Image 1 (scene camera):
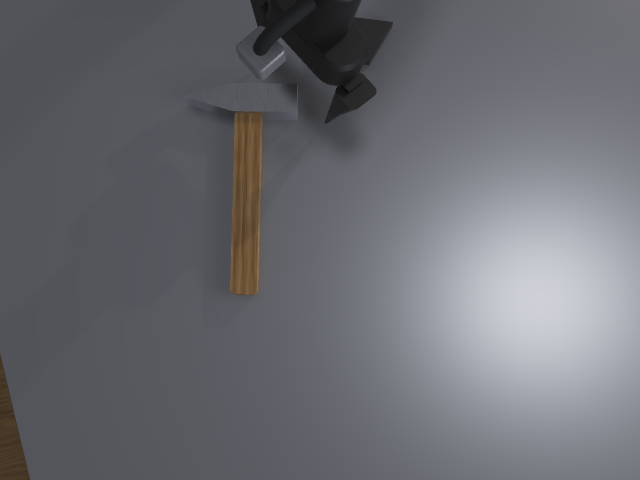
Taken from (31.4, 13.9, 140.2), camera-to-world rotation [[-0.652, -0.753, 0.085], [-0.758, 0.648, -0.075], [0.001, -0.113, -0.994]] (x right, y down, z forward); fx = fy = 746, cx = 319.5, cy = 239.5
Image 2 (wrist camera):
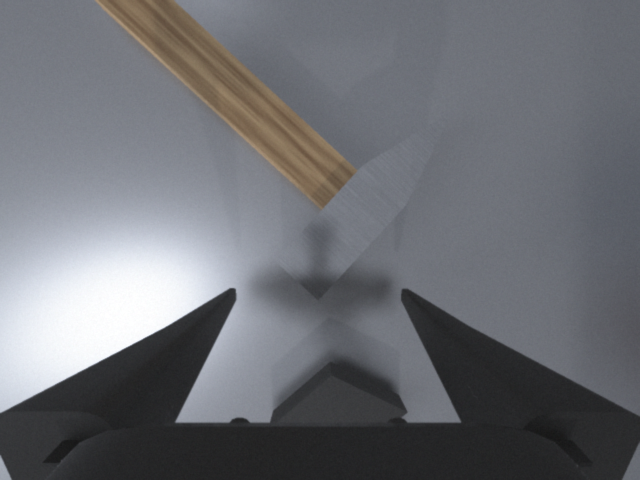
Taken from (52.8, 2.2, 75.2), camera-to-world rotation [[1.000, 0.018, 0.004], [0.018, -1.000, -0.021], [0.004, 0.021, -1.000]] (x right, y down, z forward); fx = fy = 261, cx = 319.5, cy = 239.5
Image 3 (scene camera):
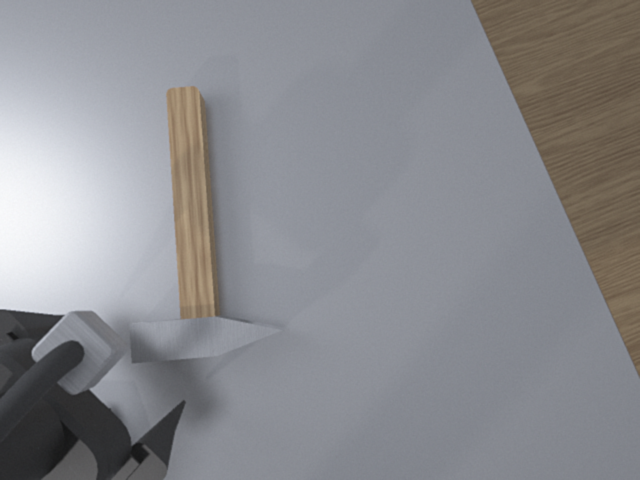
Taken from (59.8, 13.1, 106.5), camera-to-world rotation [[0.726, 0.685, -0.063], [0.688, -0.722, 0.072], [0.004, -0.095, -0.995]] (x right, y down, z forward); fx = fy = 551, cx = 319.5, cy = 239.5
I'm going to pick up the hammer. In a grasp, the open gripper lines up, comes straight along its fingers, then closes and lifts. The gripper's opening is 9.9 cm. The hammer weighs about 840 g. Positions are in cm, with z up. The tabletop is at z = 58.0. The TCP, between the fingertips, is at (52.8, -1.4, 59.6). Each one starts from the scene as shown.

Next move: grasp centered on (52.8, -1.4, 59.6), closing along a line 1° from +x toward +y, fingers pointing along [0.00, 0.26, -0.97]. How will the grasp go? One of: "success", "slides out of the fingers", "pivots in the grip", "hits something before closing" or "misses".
slides out of the fingers

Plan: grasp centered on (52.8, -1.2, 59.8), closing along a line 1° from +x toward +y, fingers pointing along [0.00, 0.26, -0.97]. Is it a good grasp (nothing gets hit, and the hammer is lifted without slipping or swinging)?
No.

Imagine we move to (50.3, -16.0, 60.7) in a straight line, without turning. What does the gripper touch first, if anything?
Nothing

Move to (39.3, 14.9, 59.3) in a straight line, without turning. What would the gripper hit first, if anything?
The hammer

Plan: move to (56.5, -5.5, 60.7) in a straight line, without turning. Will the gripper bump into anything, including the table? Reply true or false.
false
